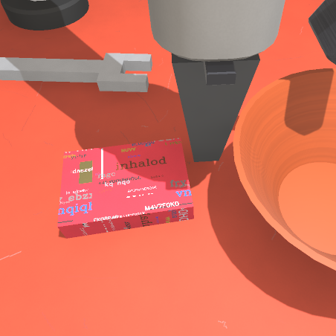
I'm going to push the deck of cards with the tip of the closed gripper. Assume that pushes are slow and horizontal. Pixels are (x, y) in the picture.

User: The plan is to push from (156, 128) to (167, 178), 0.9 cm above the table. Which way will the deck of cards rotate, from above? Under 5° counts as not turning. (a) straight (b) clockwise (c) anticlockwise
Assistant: b
